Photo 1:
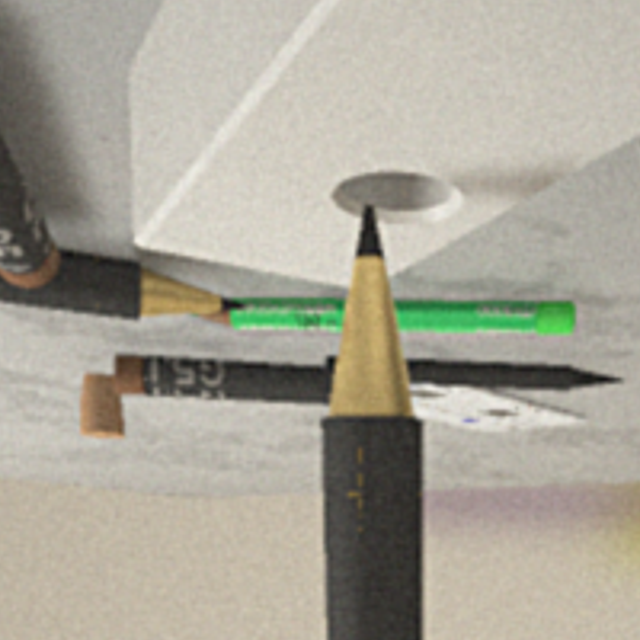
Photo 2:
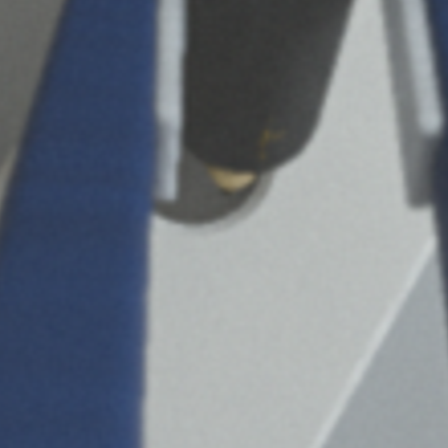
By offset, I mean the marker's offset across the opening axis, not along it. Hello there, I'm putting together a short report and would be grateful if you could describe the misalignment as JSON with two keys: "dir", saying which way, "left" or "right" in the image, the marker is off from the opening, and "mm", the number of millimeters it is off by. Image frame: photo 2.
{"dir": "right", "mm": 3}
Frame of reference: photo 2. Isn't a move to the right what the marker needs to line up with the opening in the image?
No
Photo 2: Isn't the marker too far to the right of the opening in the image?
Yes
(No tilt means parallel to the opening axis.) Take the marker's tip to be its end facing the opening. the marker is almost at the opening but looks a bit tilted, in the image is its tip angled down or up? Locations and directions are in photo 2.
its tip is angled down.
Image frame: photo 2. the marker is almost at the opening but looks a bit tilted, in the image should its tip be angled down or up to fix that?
its tip should be angled up.
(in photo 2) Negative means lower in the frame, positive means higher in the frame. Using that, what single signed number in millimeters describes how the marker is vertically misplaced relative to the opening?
-5 mm
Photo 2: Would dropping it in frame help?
No
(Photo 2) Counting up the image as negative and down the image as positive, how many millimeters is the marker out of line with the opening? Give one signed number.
+5 mm
